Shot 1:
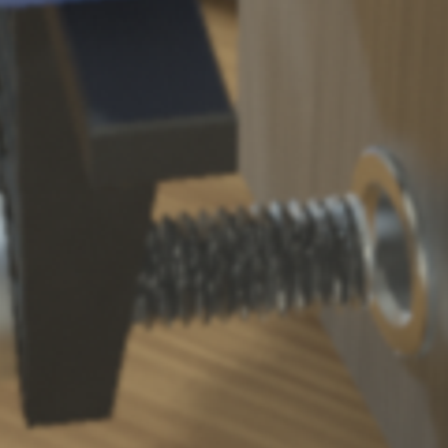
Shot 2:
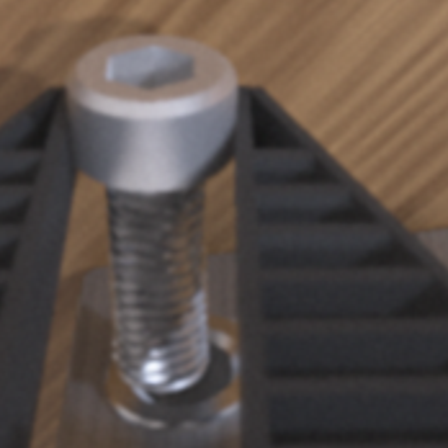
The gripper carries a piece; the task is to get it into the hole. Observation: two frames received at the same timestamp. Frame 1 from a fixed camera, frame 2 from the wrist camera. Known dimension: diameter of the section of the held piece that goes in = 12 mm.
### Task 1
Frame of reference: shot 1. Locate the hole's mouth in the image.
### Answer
(386, 253)
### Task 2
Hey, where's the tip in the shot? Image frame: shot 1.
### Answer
(361, 250)
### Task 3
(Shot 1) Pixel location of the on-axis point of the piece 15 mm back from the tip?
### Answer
(213, 266)
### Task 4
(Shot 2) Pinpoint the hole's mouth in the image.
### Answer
(185, 365)
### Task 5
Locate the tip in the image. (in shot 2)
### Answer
(161, 362)
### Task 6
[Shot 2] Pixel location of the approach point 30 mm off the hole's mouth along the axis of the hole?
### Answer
(148, 177)
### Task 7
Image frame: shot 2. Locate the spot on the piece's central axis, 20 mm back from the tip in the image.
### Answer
(157, 234)
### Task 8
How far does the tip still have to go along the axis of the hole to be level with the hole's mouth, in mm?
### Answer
3.6 mm
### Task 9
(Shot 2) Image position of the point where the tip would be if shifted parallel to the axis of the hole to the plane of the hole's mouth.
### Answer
(165, 383)
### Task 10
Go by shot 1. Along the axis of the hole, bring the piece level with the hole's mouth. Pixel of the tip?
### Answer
(395, 244)
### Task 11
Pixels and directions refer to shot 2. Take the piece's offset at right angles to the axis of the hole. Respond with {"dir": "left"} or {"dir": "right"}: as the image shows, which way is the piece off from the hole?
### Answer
{"dir": "left"}
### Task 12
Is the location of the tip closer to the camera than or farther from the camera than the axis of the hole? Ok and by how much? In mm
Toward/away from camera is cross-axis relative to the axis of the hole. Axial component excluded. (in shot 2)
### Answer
2.6 mm closer
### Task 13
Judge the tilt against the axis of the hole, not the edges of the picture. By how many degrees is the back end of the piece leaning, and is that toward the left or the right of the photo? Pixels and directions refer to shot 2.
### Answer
7°, toward the right.
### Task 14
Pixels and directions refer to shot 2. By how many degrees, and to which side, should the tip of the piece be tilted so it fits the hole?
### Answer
7° to the right
